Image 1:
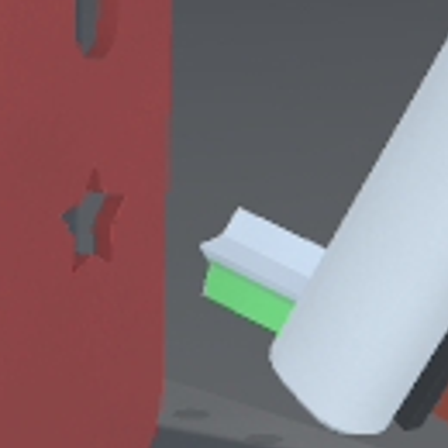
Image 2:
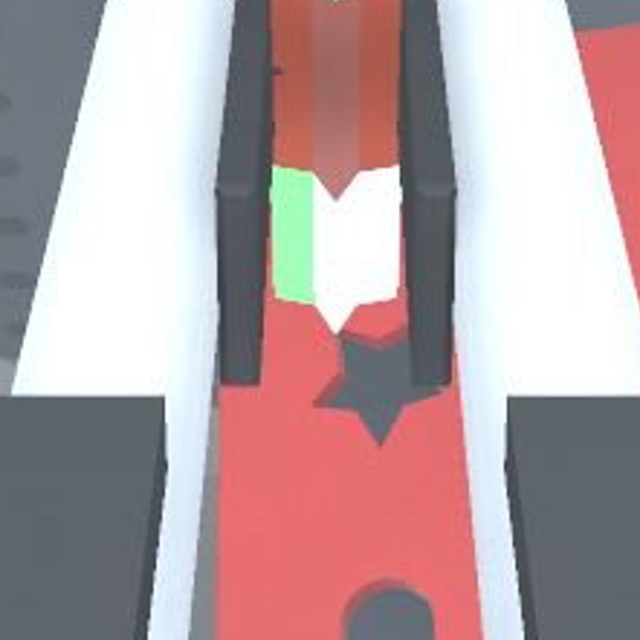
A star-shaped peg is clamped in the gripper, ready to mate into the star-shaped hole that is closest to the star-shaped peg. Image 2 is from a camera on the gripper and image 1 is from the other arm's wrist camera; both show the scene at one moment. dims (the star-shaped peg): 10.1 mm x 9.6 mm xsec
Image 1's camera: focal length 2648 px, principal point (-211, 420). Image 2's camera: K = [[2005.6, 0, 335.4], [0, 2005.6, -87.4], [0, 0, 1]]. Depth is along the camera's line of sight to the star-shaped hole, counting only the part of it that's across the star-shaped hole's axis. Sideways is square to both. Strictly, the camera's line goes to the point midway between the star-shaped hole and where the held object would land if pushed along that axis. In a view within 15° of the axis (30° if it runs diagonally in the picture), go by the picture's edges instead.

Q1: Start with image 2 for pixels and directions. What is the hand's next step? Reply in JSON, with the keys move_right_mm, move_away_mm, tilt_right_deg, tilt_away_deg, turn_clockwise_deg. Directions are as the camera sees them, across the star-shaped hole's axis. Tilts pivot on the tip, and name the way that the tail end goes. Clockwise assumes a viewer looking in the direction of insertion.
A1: {"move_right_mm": -0.4, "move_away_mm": -0.9, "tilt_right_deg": -16, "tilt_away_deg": -5, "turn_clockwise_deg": 0}
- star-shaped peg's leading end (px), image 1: (229, 253)
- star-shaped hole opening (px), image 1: (94, 223)
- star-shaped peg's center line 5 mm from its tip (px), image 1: (262, 269)
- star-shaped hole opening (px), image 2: (377, 376)
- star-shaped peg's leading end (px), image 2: (335, 281)
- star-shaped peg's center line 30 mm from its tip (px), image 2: (335, 30)
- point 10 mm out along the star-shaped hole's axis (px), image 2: (355, 330)
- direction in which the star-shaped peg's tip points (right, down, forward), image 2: [0.00, 0.73, 0.68]
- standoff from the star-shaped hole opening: 17.7 mm
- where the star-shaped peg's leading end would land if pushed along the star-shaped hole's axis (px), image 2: (377, 365)
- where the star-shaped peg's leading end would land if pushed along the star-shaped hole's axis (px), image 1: (94, 231)

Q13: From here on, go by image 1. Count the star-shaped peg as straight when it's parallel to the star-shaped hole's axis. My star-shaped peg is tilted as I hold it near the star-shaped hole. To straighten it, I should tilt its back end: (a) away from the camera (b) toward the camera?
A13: a

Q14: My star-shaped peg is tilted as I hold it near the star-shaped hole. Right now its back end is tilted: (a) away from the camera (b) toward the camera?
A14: b
